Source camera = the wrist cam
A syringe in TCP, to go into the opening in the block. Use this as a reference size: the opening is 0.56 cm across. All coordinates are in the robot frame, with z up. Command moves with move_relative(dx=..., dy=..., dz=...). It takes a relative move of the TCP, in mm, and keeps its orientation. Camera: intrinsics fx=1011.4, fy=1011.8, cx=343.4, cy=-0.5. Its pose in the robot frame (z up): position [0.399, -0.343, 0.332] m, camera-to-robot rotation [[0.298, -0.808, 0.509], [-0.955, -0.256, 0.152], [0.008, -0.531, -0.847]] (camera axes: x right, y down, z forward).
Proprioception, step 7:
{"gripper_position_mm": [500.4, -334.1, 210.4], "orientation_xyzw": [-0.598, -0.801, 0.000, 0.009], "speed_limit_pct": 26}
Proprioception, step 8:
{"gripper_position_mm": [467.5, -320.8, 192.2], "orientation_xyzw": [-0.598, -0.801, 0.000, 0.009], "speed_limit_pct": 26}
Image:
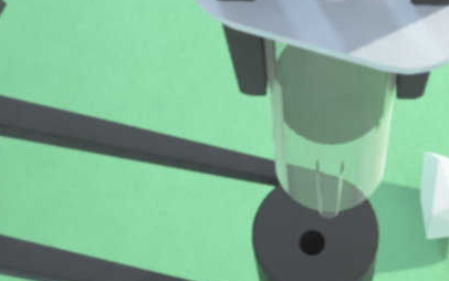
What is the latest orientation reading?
[-0.598, -0.801, 0.000, 0.009]
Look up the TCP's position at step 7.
[500.4, -334.1, 210.4]
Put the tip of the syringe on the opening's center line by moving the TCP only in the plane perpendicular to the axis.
move_relative(dx=-3.5, dy=2.6, dz=0.0)
